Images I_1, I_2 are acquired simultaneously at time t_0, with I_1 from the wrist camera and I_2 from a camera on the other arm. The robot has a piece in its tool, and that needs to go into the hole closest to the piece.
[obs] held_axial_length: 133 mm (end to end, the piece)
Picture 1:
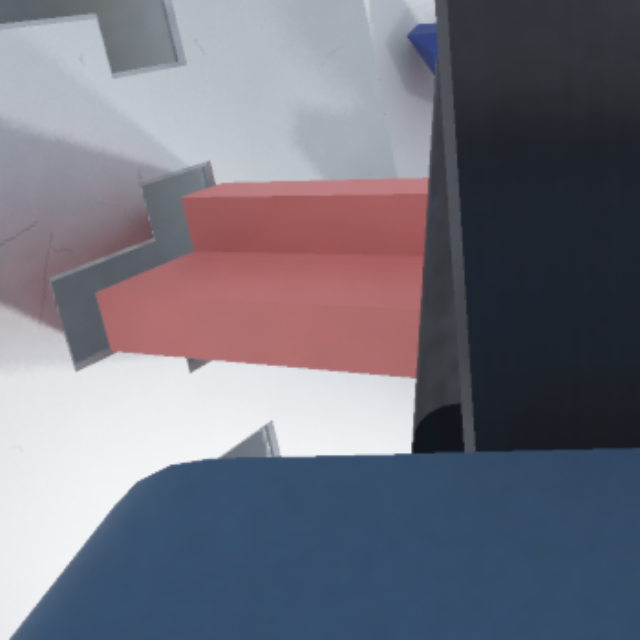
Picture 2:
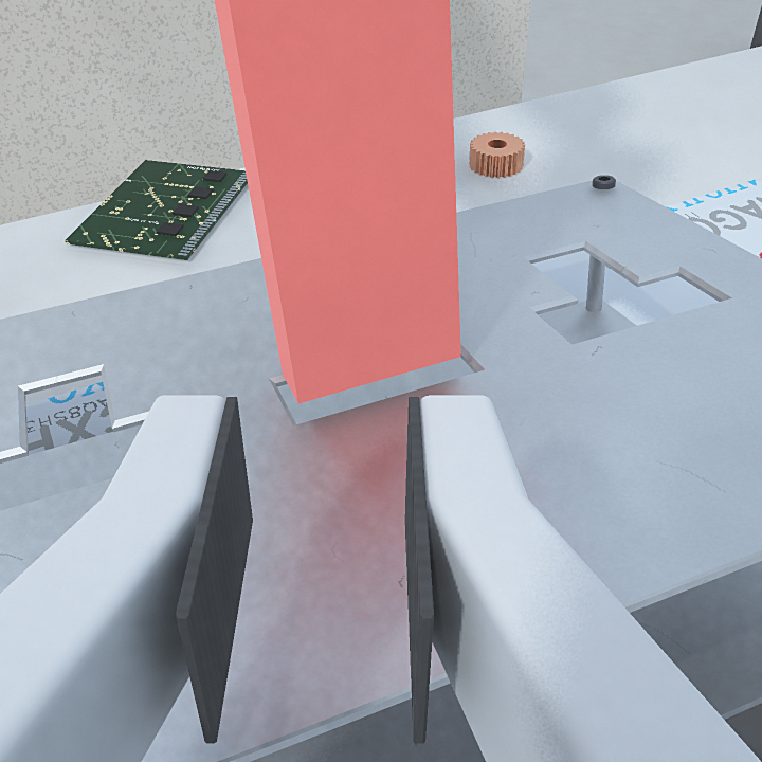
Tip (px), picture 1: (178, 288)
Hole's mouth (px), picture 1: (155, 285)
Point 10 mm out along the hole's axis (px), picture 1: (191, 286)
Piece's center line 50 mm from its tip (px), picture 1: (379, 297)
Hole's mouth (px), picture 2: (356, 347)
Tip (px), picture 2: (352, 339)
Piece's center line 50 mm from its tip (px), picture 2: (324, 102)
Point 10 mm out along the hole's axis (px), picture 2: (352, 308)
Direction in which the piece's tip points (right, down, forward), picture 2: [0.09, 0.82, 0.57]
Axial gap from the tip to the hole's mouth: 3.7 mm
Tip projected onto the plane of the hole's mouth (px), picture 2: (354, 353)
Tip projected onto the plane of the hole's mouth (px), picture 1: (164, 287)
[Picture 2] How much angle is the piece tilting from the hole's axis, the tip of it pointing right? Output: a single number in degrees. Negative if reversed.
0
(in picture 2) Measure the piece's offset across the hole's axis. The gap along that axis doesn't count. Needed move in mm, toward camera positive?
-2.2 mm
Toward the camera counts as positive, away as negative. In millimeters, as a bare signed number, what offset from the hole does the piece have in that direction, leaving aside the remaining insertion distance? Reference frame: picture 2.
2.2
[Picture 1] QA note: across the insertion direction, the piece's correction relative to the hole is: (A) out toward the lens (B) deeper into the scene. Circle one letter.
A
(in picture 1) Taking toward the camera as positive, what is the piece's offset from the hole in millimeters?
-2.3 mm
